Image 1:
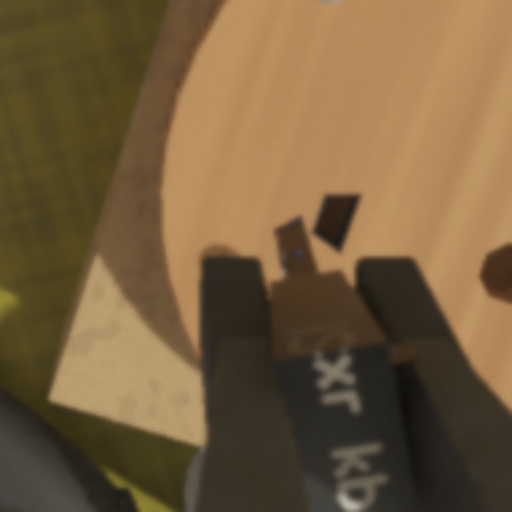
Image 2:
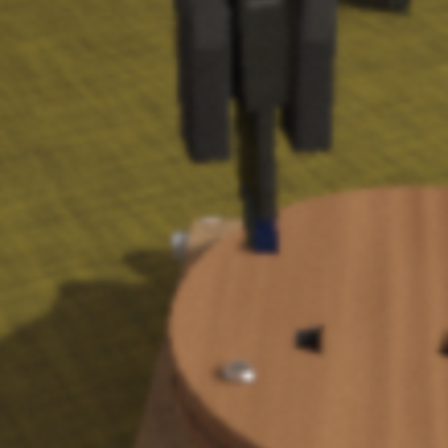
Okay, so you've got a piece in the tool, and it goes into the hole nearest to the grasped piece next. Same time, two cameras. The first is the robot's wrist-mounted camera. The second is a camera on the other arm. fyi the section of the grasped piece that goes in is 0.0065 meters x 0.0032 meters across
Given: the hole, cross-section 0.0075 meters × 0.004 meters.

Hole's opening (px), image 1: (334, 219)
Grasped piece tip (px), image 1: (291, 245)
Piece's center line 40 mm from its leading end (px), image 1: (341, 422)
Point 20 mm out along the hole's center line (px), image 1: (361, 286)
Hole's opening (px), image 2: (308, 339)
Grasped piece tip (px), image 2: (260, 247)
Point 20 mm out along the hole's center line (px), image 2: (309, 224)
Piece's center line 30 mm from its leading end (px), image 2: (250, 46)
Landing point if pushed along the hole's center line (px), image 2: (262, 335)
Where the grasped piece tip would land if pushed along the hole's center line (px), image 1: (278, 197)
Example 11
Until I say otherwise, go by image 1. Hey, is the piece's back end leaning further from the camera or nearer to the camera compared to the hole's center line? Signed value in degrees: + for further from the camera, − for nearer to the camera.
-3
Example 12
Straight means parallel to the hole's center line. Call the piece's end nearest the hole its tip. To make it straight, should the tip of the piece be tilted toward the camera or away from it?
The tip should be tilted 3° toward the camera.
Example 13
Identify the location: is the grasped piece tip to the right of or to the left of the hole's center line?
Left
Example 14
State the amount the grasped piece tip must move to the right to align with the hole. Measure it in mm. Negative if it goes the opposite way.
5
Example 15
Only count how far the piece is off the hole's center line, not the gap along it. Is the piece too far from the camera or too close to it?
Too close to the camera, by 5 mm.
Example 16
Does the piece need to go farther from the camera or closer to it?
Farther from the camera, by 5 mm.
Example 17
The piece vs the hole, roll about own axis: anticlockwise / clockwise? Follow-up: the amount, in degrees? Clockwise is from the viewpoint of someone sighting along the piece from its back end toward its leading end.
Anticlockwise, 28°
